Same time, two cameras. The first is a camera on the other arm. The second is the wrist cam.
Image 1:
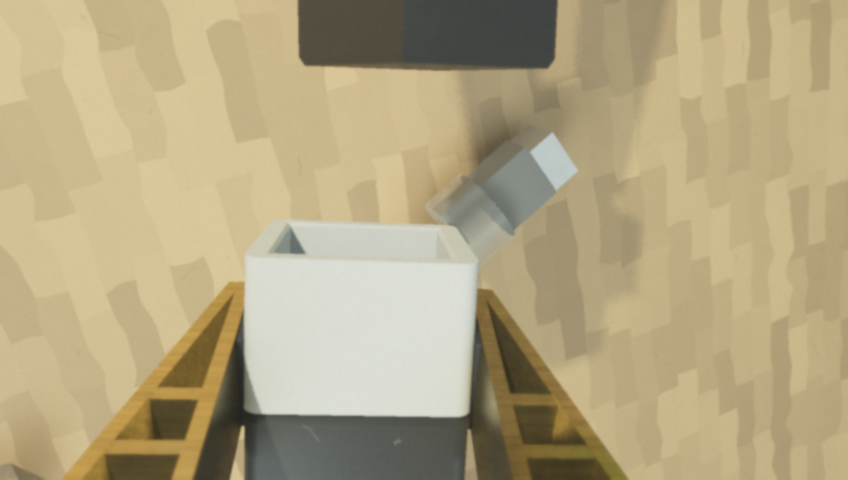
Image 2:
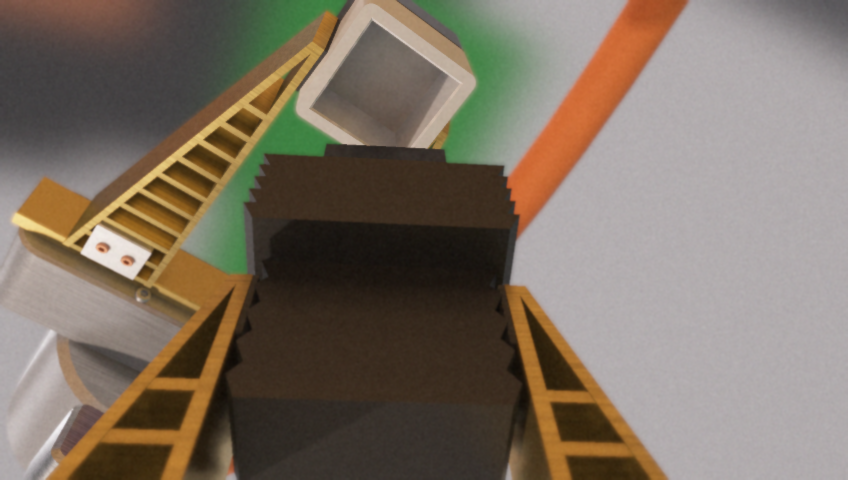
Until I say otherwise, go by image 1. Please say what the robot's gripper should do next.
Turn the grasped component 33 degrees clockwise, as seen from its rear end. Move the grasped component 7.3 mm to the left and 11.3 mm further from the camera. Then guide it straight in.

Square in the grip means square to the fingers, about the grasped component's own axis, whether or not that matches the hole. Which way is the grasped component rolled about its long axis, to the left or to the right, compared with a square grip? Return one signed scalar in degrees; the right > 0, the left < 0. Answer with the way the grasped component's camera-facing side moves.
0
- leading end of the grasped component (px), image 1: [423, 67]
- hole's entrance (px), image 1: [364, 238]
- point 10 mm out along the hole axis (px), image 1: [366, 172]
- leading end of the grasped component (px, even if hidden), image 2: [383, 197]
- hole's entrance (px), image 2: [385, 96]
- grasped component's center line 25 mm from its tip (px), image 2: [380, 257]
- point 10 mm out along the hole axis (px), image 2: [386, 111]
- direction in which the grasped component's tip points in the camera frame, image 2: [-0.03, -0.49, 0.87]
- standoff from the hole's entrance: 25.1 mm
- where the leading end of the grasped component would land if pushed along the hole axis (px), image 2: [381, 150]
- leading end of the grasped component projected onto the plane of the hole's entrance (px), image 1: [414, 256]

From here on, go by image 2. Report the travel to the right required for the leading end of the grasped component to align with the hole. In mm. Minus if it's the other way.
+1.6

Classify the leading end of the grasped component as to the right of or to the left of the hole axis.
left
